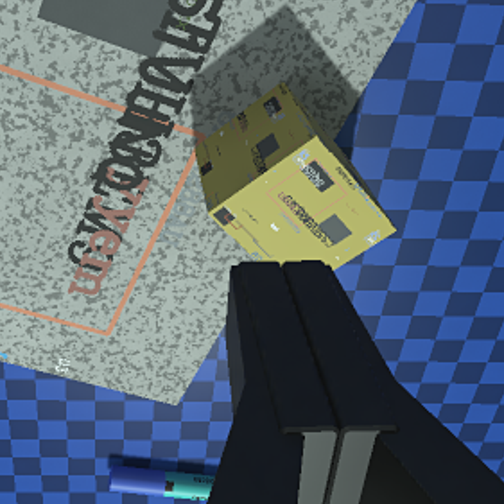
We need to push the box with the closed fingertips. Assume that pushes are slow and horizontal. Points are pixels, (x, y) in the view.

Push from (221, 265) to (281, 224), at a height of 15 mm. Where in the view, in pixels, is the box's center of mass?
(287, 185)

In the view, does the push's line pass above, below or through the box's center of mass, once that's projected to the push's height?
Below it

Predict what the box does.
It slides, and turns counterclockwise by about 25° (seen from above).
